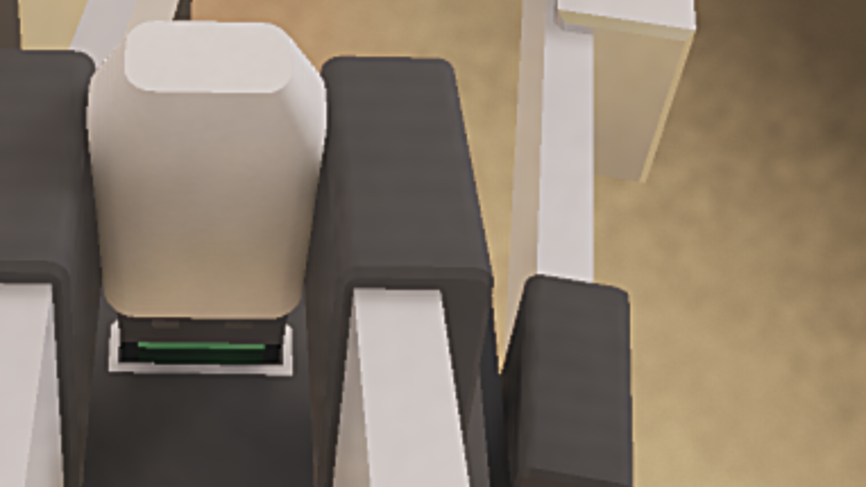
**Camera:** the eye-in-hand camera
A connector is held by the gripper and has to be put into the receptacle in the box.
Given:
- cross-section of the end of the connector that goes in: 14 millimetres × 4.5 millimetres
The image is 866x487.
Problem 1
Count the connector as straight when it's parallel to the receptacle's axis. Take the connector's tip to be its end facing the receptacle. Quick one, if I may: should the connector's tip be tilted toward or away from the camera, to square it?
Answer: Away
